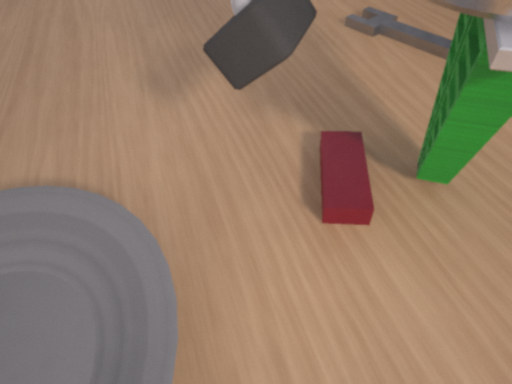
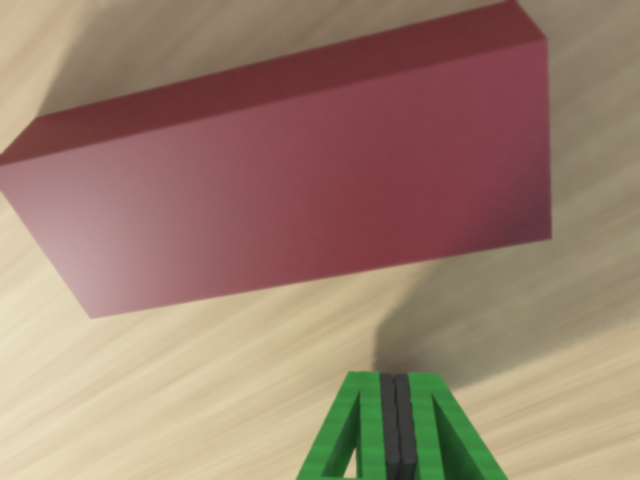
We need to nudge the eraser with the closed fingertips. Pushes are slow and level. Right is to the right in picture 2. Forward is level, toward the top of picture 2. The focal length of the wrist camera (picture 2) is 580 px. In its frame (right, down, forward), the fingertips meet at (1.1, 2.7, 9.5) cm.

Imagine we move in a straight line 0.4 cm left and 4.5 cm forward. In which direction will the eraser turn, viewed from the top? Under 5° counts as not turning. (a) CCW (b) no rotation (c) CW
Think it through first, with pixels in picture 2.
The push goes from (389, 402) to (387, 162).
In picture 2, it goes mostly up.
The center of mass is at (281, 175). Projected to the push's height, it's at (282, 168).
The push's line passes right of the center of mass.
Pushing up, right of the center of mass, turns it counterclockwise.
Answer: a
